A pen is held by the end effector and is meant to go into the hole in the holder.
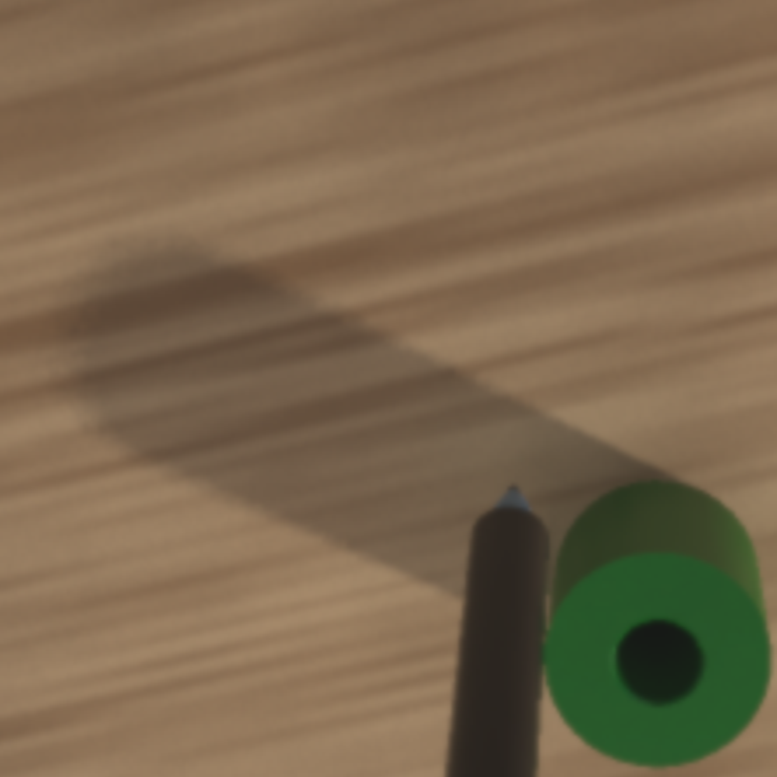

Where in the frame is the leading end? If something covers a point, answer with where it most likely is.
(514, 487)
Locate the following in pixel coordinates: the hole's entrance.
(657, 662)
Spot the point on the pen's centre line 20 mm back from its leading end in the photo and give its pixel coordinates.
(505, 592)
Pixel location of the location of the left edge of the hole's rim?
(614, 658)
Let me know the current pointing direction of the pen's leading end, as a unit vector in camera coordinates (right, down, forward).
[0.02, -0.57, 0.82]
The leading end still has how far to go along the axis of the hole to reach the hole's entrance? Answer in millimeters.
2.9 mm
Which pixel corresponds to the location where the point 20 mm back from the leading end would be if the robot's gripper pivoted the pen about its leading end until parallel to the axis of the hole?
(501, 544)
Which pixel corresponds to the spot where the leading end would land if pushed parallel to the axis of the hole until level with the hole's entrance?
(515, 480)
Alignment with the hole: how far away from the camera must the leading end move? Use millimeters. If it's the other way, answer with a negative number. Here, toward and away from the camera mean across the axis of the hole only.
+18.2
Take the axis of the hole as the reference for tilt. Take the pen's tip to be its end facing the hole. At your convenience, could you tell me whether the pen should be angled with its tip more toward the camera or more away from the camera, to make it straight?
Away
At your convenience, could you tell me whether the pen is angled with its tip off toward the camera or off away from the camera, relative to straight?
Toward
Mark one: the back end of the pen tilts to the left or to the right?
right
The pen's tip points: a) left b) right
a
